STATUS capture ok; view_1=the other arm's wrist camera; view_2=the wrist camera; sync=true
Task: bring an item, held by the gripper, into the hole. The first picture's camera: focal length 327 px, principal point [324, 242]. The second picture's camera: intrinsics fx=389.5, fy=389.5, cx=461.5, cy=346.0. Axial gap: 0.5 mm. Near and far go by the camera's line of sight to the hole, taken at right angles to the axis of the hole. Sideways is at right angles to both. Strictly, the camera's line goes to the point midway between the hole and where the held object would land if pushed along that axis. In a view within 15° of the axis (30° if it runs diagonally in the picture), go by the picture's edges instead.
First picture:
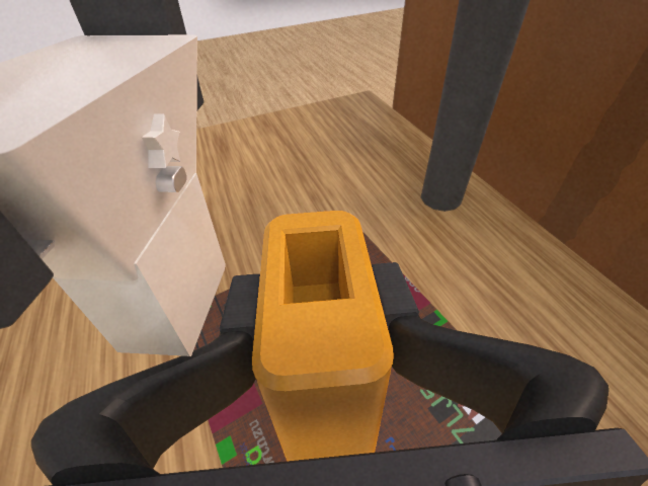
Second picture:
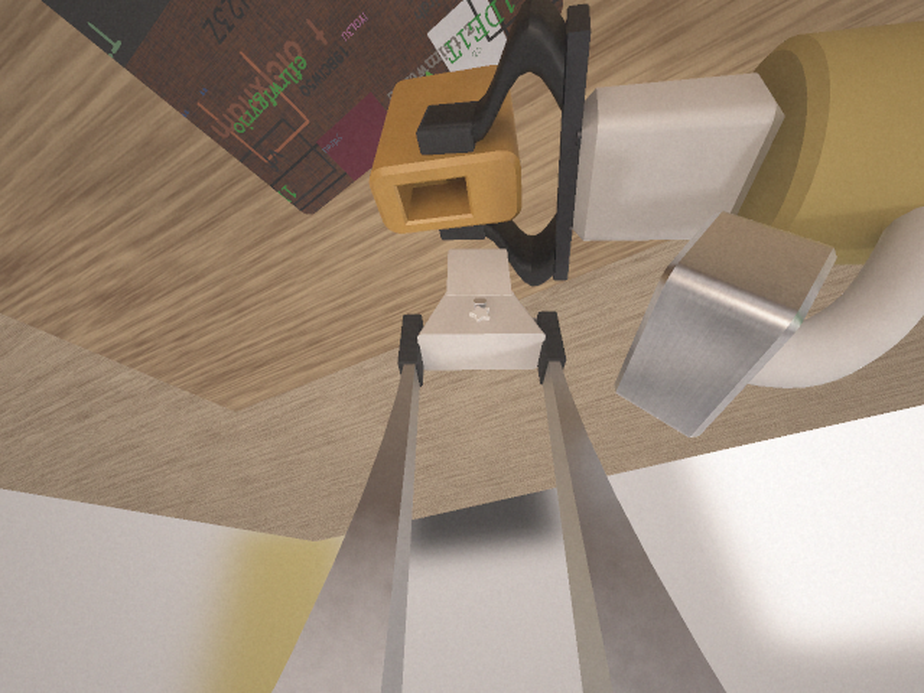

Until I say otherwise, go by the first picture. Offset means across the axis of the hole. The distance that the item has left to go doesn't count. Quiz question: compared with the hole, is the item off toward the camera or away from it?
Toward it

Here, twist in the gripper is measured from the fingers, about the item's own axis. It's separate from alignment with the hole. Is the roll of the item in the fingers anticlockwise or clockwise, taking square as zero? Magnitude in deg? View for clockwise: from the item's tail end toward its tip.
clockwise, 1 deg

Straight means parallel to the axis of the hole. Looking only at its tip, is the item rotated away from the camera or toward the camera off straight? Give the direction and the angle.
Away from the camera, 2°

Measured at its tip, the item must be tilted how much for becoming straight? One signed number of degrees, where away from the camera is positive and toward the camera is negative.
-2°

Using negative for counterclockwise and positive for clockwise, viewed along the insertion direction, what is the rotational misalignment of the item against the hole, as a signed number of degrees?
+8°

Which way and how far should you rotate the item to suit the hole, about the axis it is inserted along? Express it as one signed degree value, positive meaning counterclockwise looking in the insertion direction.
+8°
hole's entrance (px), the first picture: [313, 259]
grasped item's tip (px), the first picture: [179, 306]
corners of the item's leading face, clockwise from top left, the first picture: [170, 268], [224, 270], [191, 356], [123, 352]
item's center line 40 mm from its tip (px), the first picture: [84, 124]
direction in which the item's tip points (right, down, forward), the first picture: [0.01, 0.73, 0.68]
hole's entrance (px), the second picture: [434, 201]
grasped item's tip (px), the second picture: [477, 262]
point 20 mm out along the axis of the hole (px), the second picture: [431, 238]
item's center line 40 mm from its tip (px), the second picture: [480, 338]
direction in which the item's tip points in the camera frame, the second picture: [0.00, -0.80, 0.61]
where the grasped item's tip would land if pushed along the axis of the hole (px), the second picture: [477, 261]
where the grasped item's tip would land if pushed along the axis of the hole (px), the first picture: [180, 308]
